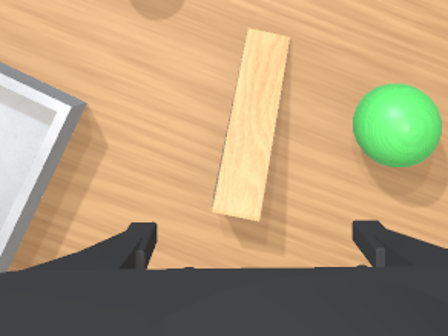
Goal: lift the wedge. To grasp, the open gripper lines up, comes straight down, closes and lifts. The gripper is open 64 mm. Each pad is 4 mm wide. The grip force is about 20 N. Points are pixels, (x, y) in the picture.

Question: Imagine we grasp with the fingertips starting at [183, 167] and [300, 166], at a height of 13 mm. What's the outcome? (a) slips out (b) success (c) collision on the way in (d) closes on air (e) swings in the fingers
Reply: b
